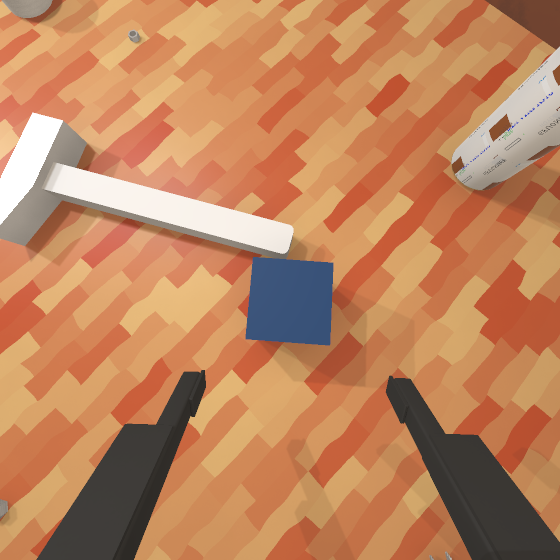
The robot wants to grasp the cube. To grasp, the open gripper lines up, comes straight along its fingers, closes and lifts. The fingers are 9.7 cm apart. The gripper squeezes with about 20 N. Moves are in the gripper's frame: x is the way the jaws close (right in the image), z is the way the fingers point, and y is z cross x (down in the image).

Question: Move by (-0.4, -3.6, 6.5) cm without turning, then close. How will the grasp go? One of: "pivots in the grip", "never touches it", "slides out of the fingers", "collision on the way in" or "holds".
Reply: holds

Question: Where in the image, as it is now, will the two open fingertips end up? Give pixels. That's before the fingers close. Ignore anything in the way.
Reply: (221, 274) and (357, 278)

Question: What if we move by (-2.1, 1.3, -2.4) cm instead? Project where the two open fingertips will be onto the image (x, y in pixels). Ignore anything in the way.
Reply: (148, 433) and (355, 440)

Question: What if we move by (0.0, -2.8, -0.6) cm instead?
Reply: (197, 340) and (401, 346)
